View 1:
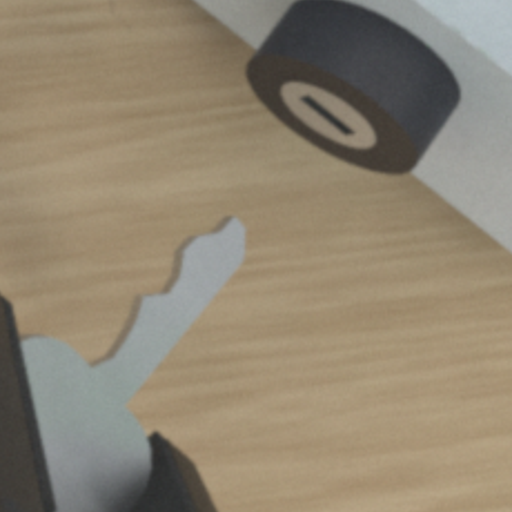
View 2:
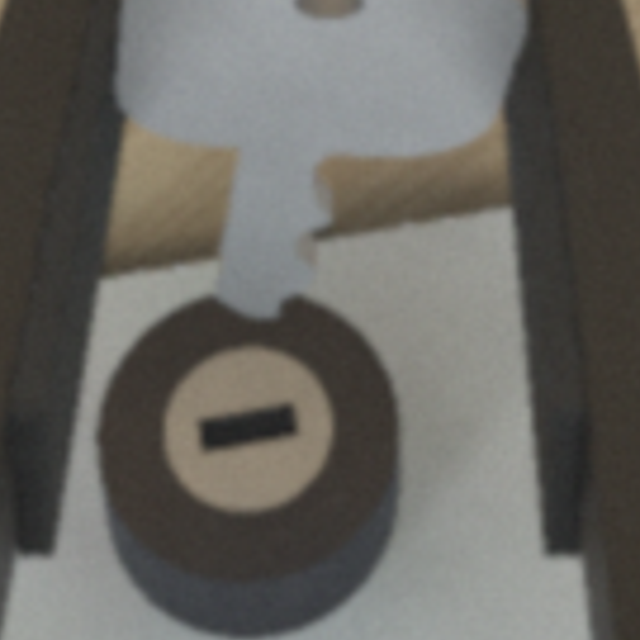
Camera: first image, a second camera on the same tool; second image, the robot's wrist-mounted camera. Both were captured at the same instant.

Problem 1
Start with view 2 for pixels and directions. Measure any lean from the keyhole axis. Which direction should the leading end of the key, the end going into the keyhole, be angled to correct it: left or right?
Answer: right
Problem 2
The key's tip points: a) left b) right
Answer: a
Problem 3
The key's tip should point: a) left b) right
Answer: b
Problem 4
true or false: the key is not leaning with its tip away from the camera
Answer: false
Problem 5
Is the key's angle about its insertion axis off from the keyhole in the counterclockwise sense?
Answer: No.
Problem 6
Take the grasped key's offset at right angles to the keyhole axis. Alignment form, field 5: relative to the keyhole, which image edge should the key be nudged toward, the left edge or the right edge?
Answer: Left edge
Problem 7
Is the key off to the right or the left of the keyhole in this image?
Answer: The right
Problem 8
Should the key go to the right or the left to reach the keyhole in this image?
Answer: The left
